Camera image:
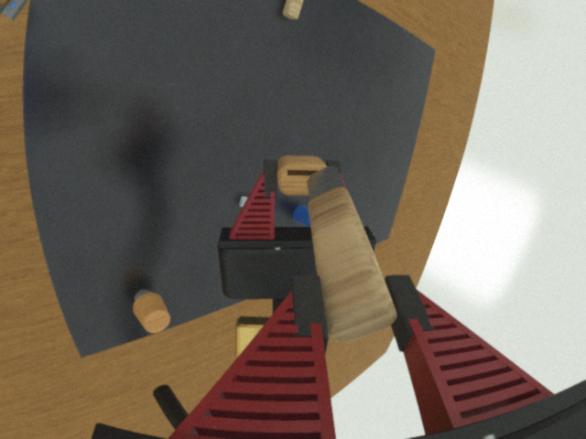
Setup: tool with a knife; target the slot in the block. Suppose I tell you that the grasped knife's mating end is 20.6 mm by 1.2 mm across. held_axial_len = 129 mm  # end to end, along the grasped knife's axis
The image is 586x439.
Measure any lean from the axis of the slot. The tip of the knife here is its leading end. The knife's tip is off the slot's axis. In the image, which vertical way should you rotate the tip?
Down
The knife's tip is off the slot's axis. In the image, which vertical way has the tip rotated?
Up
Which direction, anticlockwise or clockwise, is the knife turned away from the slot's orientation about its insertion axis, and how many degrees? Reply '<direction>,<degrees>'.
anticlockwise,29
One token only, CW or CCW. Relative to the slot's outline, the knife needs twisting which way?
CW
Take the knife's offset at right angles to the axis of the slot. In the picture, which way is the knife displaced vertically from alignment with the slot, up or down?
Up
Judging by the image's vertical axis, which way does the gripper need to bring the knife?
Down
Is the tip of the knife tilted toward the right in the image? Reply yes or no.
yes
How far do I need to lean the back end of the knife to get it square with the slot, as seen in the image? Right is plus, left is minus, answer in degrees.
4°
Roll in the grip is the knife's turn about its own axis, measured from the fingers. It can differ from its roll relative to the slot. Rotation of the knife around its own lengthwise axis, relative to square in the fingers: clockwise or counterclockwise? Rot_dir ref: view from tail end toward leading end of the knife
counterclockwise
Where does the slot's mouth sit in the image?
(304, 173)
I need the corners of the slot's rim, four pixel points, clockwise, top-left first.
(287, 170), (322, 170), (321, 176), (287, 175)
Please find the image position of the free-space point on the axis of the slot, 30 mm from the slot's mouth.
(311, 185)
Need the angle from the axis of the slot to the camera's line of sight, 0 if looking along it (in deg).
16 degrees
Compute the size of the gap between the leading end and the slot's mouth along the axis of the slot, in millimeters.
2.1 mm
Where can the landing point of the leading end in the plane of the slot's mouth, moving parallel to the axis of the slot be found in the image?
(320, 169)
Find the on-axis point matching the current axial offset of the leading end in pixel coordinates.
(305, 173)
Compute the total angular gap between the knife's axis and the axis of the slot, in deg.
8 degrees
